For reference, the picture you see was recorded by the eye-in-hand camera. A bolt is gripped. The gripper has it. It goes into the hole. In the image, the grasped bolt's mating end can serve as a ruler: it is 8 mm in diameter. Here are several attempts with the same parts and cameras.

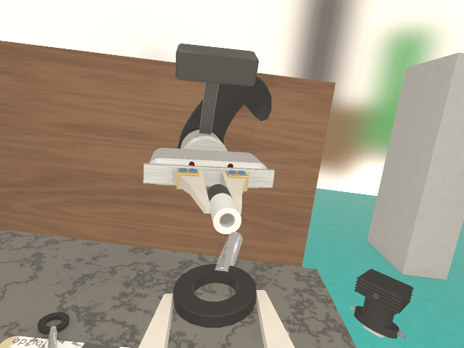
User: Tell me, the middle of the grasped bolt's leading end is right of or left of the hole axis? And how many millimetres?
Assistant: Right, 0.9 mm

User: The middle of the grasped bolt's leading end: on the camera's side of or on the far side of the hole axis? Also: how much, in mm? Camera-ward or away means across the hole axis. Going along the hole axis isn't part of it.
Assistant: Far side, 4.8 mm

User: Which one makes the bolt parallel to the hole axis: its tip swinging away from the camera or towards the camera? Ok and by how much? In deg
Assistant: Towards, 7°
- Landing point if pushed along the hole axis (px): (231, 227)

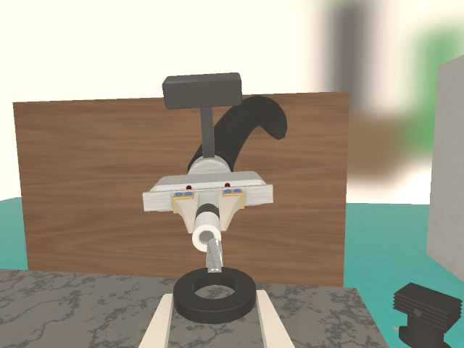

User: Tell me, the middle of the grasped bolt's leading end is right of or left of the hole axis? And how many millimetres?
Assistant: Right, 4.3 mm

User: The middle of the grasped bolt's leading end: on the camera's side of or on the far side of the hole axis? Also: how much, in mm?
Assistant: Far side, 0.5 mm

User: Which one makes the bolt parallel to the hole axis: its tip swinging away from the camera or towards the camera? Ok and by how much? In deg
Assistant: 0°
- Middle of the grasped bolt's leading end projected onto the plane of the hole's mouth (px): (214, 239)

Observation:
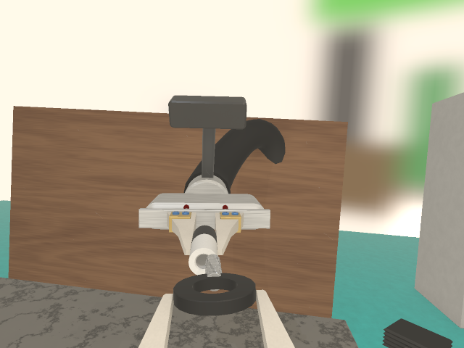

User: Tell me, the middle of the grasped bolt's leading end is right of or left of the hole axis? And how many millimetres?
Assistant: Right, 5.1 mm

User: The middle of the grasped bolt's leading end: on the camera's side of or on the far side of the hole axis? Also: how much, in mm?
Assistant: Camera's side, 2.3 mm

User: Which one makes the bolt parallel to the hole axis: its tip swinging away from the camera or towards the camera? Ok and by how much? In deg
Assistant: Towards, 8°
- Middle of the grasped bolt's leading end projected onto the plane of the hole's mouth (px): (212, 258)

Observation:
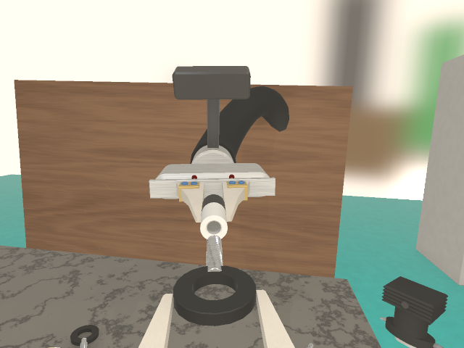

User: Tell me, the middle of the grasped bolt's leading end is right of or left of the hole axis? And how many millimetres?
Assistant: 0.0 mm

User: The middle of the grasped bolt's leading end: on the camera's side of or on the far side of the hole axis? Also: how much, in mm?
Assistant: 0.0 mm

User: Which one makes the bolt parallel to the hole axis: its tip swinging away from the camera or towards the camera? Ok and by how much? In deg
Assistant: 0°
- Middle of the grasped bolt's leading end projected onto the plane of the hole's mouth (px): (213, 228)

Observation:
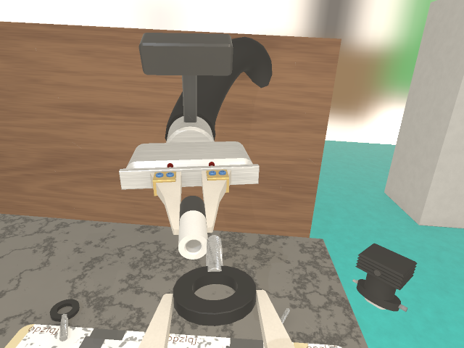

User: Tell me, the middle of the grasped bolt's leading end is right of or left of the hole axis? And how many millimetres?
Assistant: Right, 11.2 mm

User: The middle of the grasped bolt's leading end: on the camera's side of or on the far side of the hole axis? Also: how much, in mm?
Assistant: Camera's side, 2.9 mm

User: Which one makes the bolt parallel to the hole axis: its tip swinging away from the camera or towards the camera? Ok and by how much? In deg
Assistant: Towards, 11°
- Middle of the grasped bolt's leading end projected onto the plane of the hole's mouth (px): (214, 240)

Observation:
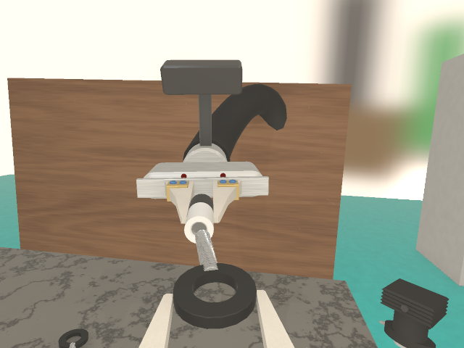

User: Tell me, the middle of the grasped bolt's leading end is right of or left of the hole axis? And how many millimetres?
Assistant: Right, 2.1 mm

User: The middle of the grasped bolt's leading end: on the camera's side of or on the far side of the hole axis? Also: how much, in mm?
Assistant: Camera's side, 0.3 mm

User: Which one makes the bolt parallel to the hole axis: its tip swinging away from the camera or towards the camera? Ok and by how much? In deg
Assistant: Away, 4°
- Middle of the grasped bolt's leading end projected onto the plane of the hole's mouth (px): (202, 229)

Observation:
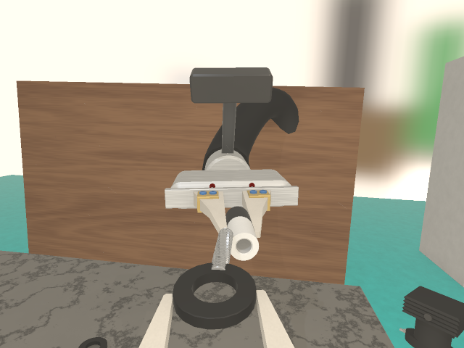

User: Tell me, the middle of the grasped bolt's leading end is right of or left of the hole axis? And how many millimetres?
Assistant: Left, 8.4 mm

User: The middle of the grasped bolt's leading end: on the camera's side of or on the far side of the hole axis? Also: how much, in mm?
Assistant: Camera's side, 9.6 mm

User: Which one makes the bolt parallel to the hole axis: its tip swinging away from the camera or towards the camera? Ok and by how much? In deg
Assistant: Away, 4°
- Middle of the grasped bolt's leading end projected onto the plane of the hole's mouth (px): (225, 233)
